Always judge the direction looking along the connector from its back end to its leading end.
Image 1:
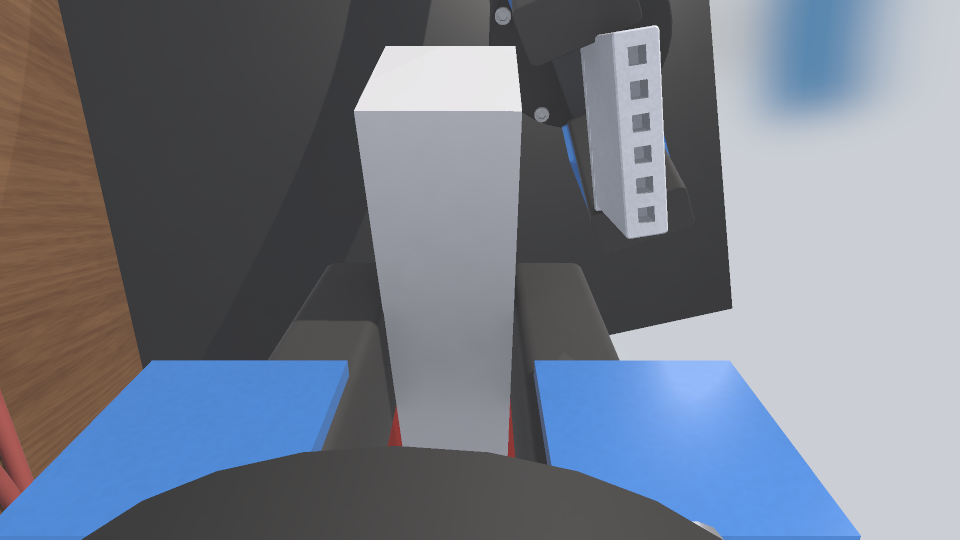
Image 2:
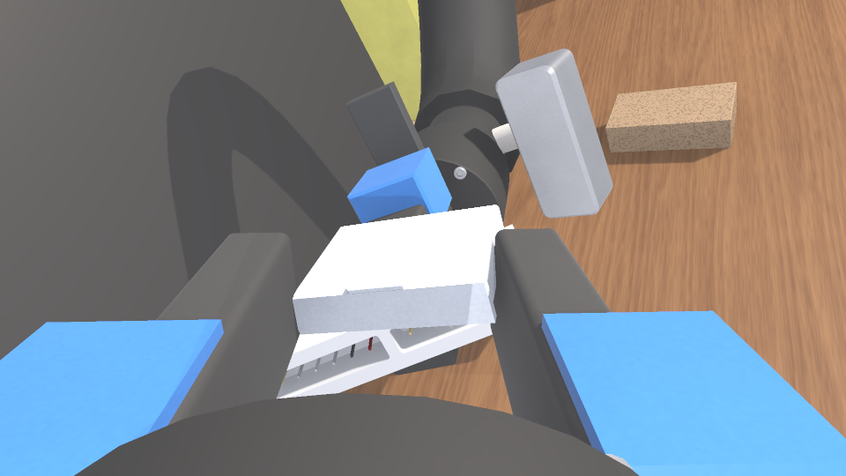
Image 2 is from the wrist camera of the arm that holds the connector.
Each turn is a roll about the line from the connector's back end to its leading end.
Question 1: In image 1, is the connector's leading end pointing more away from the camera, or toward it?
toward

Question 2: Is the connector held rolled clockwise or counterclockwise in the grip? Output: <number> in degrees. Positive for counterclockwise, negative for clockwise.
16
